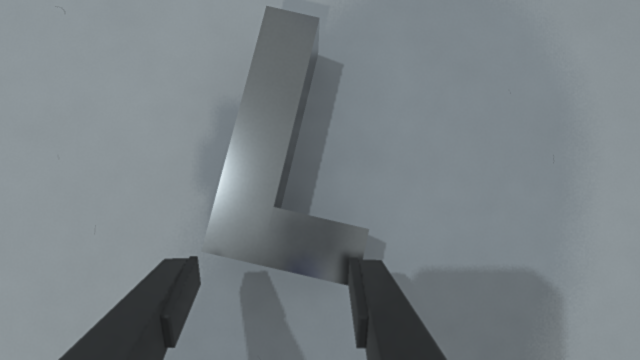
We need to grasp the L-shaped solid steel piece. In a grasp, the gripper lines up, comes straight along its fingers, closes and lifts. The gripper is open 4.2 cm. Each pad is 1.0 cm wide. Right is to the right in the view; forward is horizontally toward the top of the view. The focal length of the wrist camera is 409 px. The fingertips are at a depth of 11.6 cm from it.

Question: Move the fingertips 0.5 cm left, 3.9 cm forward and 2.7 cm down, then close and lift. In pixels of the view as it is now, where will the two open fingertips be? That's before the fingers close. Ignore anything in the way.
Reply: (210, 152) and (327, 153)

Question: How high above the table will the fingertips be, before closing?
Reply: 1.2 cm

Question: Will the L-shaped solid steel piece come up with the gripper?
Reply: Yes

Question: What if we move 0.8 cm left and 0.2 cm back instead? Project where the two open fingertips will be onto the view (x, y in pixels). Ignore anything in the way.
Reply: (170, 276) and (319, 277)

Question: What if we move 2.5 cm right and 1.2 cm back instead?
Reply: (288, 312) and (437, 313)

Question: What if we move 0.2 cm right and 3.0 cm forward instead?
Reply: (210, 166) and (354, 167)

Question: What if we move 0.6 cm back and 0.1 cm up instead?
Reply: (198, 293) and (349, 293)

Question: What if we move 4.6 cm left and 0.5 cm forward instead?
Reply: (37, 253) and (187, 254)

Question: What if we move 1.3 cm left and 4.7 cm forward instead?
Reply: (162, 109) and (304, 111)
